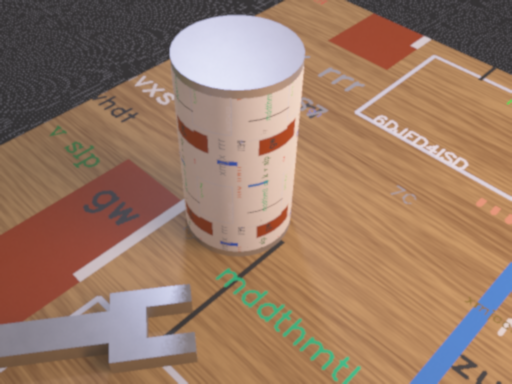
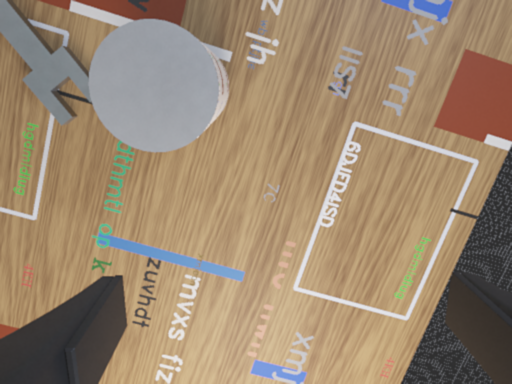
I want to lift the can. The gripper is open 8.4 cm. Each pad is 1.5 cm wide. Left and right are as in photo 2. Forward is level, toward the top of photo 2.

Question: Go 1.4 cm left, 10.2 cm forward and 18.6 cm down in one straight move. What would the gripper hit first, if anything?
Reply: The can
